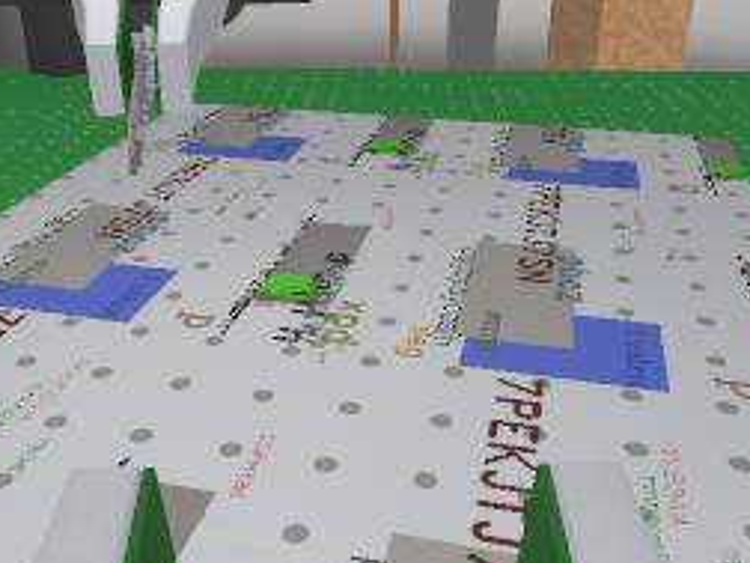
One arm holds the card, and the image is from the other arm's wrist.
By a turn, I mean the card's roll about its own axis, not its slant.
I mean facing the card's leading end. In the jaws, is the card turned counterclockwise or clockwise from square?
Clockwise
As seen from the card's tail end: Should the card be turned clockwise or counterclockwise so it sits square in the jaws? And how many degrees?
Clockwise, 16°
